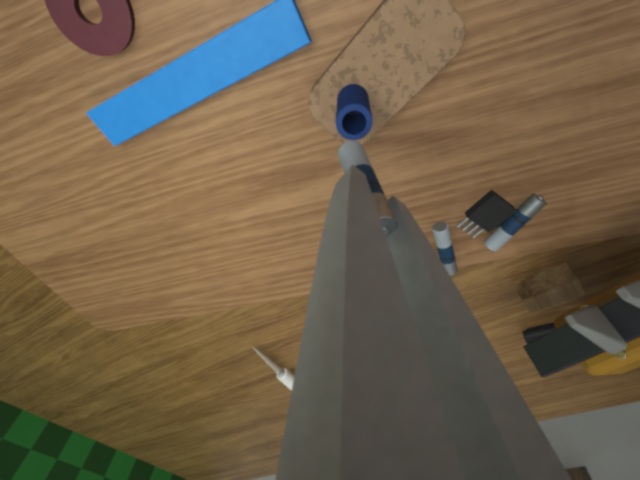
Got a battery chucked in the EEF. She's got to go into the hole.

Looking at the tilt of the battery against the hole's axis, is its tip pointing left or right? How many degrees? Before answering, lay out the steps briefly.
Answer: Tip at (350, 151)
10 mm back along its center line: (356, 166)
If it were straight, that would be at (350, 163)
The difference has a component of 5.4 px right
At about 2.66 px/mm, that's 5.4 / 2.66 = 2.0 mm
Its tail end leans asin(2.0 / 10) = 12° that way, so its tip points left
=> Left, 12°

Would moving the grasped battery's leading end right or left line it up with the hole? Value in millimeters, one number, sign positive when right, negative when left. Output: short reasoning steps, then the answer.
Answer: Tip at (350, 151), hole at (354, 122)
Gap along the axis ≈ 25.2 mm
Pushed straight in, it lands at (349, 128)
Its miss has a component of 4.3 px left
Scale that way ≈ 2.22 px/mm
Offset = 4.3 / 2.22 = 1.9 mm
=> 1.9

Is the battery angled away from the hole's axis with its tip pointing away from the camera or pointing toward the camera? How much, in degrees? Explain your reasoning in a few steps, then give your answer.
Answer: Tip at (350, 151)
10 mm back along its center line: (356, 166)
If it were straight, that would be at (350, 163)
The difference has a component of 4.2 px away from the camera
At about 2.42 px/mm, that's 4.2 / 2.42 = 1.7 mm
Its tail end leans asin(1.7 / 10) = 10° that way, so its tip points toward the camera
=> Toward, 10°

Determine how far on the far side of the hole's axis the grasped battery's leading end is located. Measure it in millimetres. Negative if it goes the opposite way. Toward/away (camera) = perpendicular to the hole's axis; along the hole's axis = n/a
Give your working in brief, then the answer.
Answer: Tip at (350, 151), hole at (354, 122)
Gap along the axis ≈ 25.2 mm
Pushed straight in, it lands at (349, 128)
Its miss has a component of 4.8 px away from the camera
Scale that way ≈ 2.17 px/mm
Offset = 4.8 / 2.17 = 2.2 mm
=> 2.2

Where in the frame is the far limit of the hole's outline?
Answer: (354, 134)

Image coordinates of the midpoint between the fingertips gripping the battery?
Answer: (370, 192)

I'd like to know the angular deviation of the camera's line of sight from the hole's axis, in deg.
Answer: 20°
